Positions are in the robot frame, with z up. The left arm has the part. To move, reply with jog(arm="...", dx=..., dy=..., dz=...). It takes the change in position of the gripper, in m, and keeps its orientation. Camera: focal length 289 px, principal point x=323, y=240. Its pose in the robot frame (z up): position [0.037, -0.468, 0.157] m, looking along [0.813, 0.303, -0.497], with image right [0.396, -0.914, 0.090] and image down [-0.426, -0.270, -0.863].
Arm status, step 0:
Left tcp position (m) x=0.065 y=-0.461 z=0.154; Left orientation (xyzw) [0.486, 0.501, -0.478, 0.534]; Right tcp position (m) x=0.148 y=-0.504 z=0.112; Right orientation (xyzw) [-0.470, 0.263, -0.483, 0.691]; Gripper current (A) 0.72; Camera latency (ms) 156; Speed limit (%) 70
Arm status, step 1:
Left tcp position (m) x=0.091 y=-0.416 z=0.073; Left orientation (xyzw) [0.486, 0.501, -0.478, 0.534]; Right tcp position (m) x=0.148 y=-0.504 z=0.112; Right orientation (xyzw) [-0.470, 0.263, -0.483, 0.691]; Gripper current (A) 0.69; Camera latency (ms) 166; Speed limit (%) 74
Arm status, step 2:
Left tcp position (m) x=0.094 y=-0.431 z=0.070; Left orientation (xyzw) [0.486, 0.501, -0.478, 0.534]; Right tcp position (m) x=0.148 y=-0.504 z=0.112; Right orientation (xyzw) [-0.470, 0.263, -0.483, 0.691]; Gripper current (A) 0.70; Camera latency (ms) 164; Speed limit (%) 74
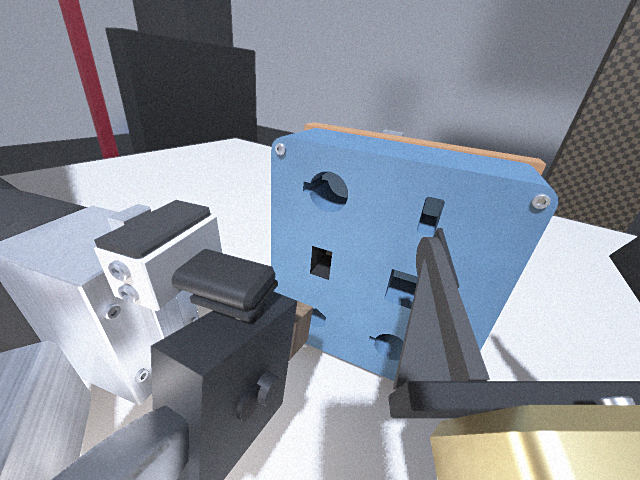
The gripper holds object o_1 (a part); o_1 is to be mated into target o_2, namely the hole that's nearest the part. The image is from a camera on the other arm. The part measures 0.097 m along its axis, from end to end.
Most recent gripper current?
0.70 A
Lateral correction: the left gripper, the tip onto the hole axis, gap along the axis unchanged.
jog(arm="left", dx=0.000, dy=0.005, dz=0.010)
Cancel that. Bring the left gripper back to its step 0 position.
jog(arm="left", dx=-0.029, dy=-0.030, dz=0.084)
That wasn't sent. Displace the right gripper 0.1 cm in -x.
jog(arm="right", dx=-0.001, dy=0.000, dz=0.000)
